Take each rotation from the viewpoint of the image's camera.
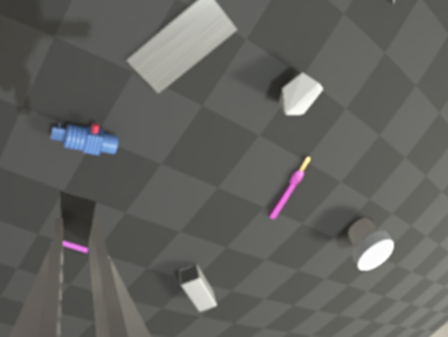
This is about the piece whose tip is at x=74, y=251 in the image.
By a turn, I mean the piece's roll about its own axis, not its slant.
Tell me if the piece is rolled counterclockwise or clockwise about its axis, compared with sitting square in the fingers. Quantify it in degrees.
Clockwise, 17 degrees

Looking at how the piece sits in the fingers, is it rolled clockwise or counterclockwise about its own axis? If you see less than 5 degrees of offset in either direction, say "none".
Clockwise
